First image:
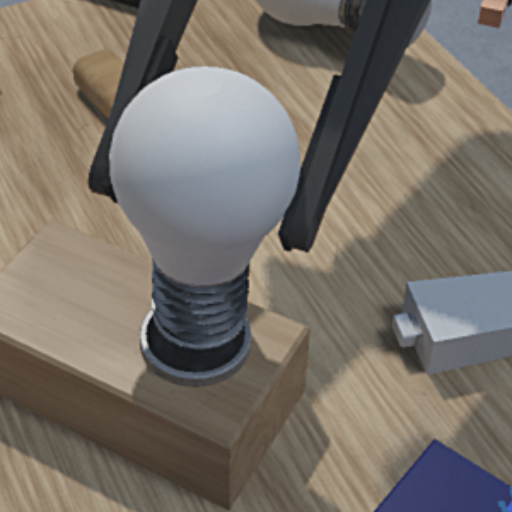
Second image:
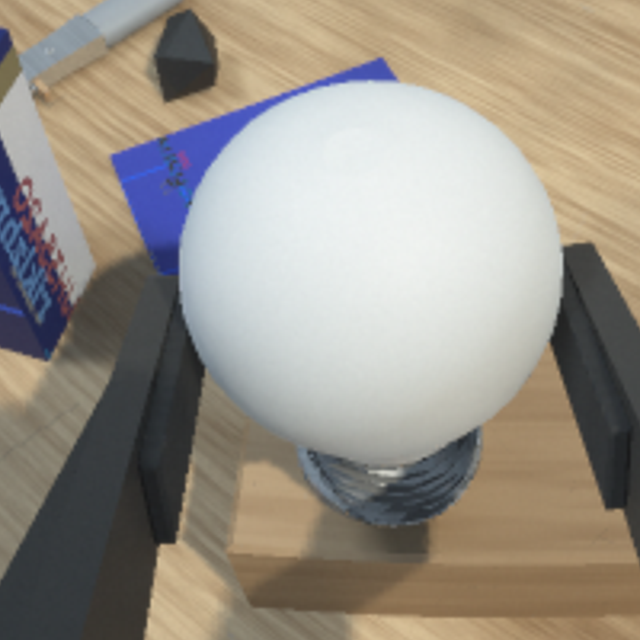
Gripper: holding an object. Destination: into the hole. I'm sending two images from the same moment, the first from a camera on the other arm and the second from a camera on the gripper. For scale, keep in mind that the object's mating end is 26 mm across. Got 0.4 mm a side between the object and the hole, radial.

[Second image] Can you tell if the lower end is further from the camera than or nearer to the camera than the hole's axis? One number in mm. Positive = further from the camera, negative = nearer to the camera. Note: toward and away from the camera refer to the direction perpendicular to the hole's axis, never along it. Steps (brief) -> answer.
The second image: lower end at (397, 456), hole at (388, 431)
The first image: lower end at (199, 315), hole at (195, 332)
Let g be the gap along the axis, d the offset away from the second image's camera, and s the offset to the right in the second image
s ≈ 1.0 mm
In the second image it looks -4.1 mm out along the axis: 0.45 g + 0.89 d - 0.01 s = -4.1
In the first image it looks 4.6 mm out along the axis: 0.64 g - 0.7 d + 0.31 s = 4.6
Solving: g = 1.1 mm, d = -5.1 mm
So: -5.1
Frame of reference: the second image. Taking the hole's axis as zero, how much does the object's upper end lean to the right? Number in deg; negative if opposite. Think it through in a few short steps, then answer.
Lower end at (397, 456)
50 mm back along its center line: (373, 290)
If it were straight, that would be at (384, 281)
The difference has a component of 11.6 px to the left
At about 8.27 px/mm, that's 11.6 / 8.27 = 1.4 mm
Its upper end leans asin(1.4 / 50) = 2° that way, so its lower end points to the right
So: -2
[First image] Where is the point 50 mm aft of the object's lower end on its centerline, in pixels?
(204, 176)
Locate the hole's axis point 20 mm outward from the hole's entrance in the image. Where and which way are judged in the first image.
(194, 282)
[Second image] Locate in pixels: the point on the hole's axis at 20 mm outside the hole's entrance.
(383, 371)
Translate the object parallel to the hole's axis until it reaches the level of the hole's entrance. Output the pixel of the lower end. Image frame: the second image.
(397, 459)
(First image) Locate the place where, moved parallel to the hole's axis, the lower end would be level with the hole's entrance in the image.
(199, 318)
